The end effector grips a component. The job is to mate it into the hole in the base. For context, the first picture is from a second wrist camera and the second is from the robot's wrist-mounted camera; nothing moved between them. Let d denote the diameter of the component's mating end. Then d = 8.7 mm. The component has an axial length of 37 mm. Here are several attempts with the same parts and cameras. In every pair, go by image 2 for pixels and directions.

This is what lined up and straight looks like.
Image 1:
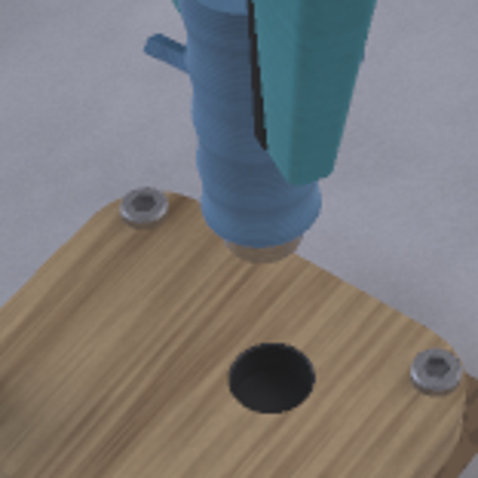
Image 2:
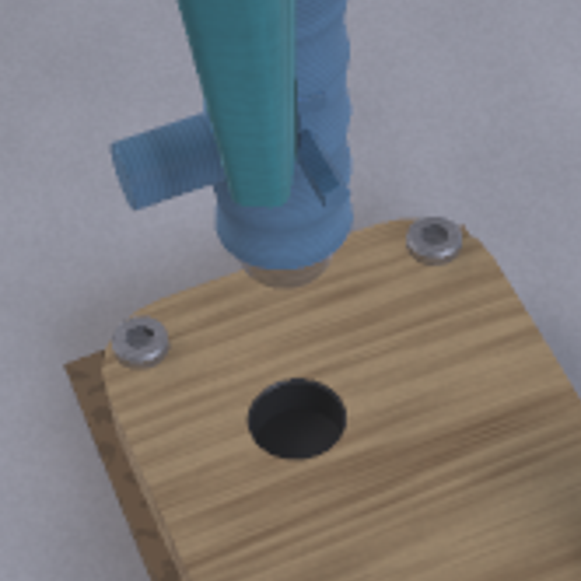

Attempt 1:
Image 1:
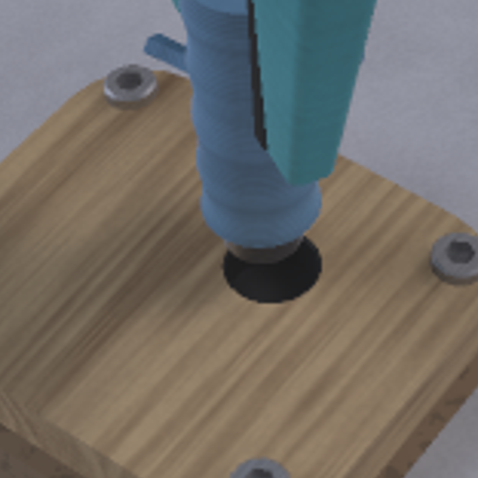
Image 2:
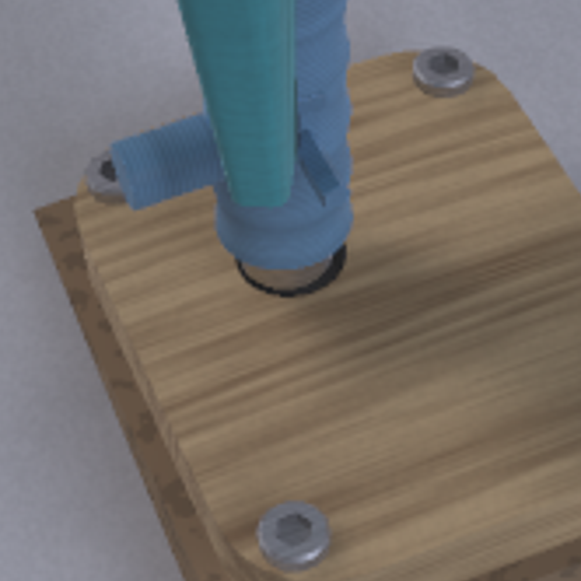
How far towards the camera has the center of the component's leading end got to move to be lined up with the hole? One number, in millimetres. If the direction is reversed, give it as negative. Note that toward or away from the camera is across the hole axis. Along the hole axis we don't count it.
-2
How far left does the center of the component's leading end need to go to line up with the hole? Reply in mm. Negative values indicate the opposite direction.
0
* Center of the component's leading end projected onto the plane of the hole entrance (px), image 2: (287, 272)
